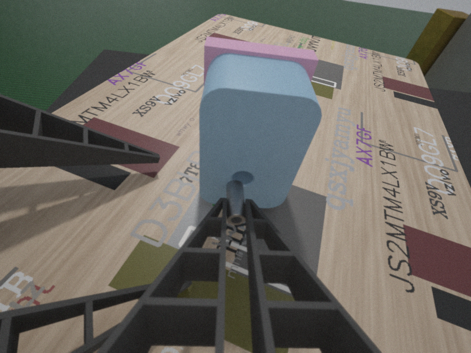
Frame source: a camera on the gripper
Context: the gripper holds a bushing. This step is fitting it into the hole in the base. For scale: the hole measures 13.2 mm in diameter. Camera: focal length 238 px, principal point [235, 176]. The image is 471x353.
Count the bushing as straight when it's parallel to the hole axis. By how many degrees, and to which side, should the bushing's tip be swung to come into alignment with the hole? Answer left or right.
3 degrees, right
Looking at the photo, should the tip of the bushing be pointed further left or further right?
It should be pointed further right.
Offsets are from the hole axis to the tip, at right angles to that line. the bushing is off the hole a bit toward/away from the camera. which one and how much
away, 6 mm
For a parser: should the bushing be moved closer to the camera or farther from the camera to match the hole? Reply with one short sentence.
It should be moved closer to the camera.
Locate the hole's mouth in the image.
[242, 179]
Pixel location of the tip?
[234, 185]
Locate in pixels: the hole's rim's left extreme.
[232, 179]
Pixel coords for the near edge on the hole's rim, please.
[242, 172]
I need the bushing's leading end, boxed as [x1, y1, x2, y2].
[226, 180, 243, 191]
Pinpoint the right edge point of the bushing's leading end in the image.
[243, 185]
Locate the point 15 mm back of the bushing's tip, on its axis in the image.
[235, 204]
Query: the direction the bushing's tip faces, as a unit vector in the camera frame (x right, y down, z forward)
[-0.04, -0.73, 0.69]
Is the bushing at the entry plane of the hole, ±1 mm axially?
yes
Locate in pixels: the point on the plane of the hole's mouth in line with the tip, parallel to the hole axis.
[234, 185]
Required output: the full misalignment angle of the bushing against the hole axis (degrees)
4
